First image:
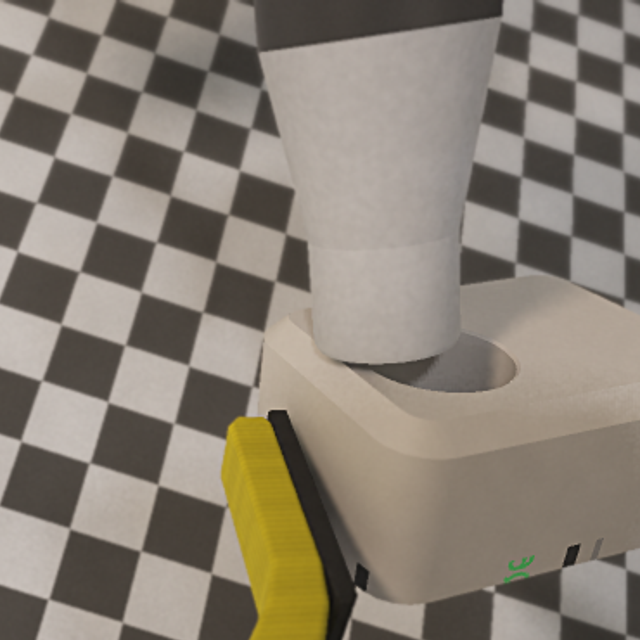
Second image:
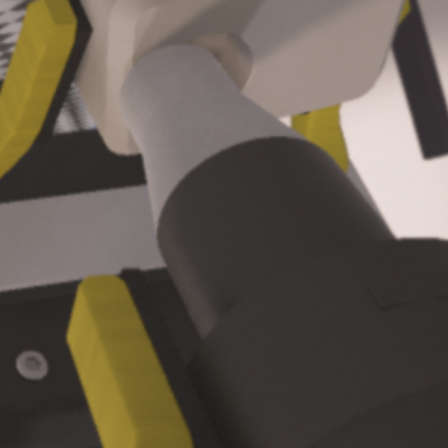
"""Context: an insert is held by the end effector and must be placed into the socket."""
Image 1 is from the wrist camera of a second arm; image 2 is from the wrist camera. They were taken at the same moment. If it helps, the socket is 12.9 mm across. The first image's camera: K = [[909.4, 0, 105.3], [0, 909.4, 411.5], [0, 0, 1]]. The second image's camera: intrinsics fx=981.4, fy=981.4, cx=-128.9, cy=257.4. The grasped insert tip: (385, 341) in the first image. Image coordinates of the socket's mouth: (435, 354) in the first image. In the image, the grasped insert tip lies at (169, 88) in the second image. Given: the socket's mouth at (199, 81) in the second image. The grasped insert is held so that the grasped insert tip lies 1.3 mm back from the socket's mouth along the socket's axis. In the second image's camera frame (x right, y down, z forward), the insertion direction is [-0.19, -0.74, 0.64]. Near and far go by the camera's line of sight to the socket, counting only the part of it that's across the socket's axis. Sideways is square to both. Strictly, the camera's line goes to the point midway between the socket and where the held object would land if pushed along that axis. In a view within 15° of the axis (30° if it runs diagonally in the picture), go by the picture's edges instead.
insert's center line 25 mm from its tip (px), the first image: (374, 19)
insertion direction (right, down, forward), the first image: [0.01, 0.87, 0.50]
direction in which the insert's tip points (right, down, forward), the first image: [0.14, 0.93, 0.35]
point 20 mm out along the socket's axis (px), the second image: (279, 206)
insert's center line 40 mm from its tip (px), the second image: (324, 335)
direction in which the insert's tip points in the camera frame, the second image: [-0.08, -0.63, 0.77]
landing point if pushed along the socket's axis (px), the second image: (164, 81)
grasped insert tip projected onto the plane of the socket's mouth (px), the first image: (383, 355)

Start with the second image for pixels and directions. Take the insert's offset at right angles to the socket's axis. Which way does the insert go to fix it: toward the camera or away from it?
Away from the camera, 3.0 mm.

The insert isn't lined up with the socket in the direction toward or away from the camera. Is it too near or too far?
Too near

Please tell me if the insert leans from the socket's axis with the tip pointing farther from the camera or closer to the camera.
farther

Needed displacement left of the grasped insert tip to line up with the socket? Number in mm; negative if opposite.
-3.1

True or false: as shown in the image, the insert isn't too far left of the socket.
False
